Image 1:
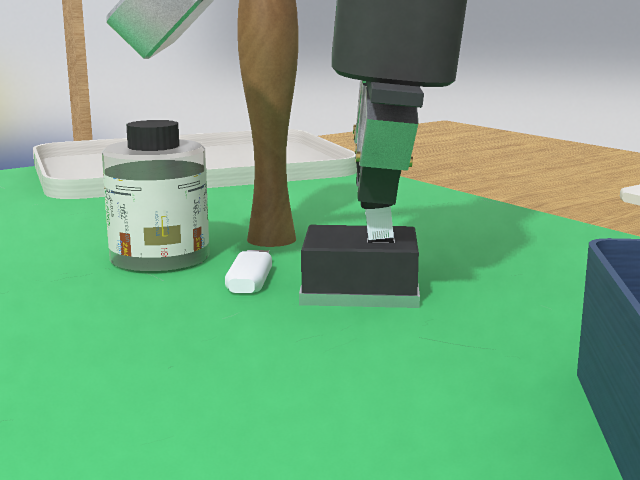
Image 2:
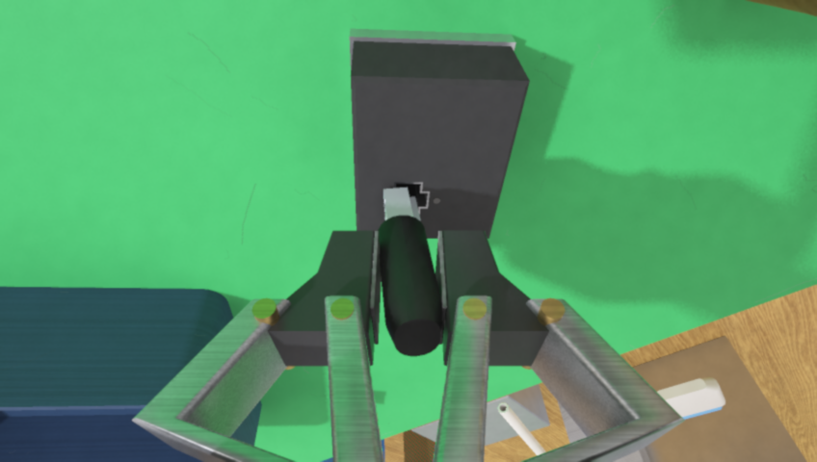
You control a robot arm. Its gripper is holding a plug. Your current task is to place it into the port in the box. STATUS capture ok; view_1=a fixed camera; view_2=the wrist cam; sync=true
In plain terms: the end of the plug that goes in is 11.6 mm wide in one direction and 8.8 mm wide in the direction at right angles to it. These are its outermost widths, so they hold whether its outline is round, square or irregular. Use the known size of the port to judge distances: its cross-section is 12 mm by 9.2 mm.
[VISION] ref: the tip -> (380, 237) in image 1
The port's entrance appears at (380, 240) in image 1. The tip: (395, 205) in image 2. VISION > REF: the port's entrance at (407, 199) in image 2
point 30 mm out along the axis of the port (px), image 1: (382, 178)
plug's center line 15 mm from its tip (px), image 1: (377, 206)
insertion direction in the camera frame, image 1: [0.00, 0.96, 0.28]
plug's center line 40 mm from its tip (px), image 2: (413, 310)
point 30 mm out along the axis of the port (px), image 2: (413, 280)
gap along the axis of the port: 2.4 mm
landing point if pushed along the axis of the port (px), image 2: (395, 199)
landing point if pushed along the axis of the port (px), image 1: (380, 242)

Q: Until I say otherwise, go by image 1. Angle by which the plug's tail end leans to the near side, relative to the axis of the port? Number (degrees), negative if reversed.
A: -3

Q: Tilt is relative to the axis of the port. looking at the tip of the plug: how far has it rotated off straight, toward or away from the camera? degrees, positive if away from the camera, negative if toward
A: -3°

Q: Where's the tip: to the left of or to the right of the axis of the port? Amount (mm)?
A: left, 0.1 mm

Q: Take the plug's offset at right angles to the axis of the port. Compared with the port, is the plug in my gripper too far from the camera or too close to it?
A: It's too close to the camera.

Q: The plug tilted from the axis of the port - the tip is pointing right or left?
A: right

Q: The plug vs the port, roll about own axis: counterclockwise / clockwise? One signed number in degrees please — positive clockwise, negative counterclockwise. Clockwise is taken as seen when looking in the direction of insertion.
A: -3

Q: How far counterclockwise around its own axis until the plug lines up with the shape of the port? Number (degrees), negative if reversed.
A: -3
